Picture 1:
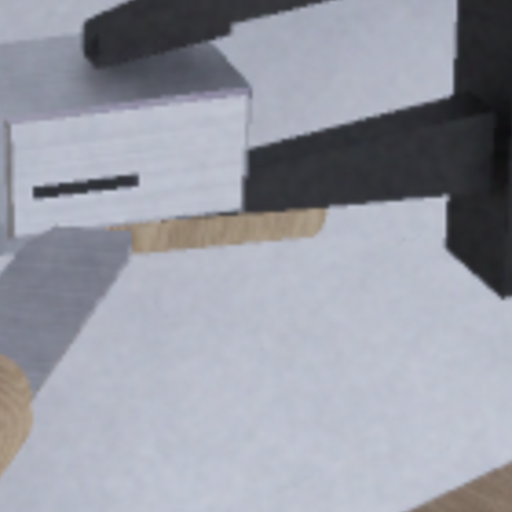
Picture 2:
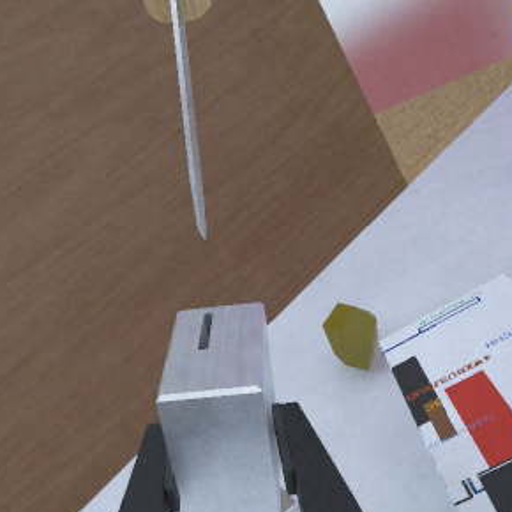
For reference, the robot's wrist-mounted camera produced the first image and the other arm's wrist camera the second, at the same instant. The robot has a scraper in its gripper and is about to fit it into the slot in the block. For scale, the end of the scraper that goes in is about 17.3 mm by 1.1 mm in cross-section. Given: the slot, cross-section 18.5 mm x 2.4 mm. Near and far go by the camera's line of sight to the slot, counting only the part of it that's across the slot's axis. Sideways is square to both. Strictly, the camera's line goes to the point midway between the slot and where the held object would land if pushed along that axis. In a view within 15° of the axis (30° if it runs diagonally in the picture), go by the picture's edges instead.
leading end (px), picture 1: (93, 230)
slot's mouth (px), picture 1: (86, 186)
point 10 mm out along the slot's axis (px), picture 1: (99, 210)
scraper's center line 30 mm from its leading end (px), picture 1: (25, 319)
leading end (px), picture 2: (201, 233)
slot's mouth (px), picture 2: (205, 330)
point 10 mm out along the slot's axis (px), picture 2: (198, 291)
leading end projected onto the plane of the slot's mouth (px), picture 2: (216, 322)
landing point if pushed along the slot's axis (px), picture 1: (64, 175)

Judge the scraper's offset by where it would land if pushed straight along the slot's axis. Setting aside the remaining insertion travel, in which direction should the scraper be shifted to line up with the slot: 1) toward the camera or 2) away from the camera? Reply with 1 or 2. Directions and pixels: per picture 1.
2

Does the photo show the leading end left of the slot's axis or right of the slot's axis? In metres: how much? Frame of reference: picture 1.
left, 0.002 m

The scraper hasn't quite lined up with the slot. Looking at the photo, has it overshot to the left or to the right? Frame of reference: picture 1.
It has overshot to the left.

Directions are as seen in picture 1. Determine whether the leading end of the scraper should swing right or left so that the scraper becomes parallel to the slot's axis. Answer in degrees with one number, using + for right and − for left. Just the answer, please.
-28.5

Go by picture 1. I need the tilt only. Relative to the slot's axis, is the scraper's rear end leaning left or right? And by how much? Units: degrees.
left, 28.5°

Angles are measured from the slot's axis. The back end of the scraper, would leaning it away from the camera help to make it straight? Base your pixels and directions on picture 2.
No

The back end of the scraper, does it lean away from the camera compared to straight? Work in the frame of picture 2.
Yes
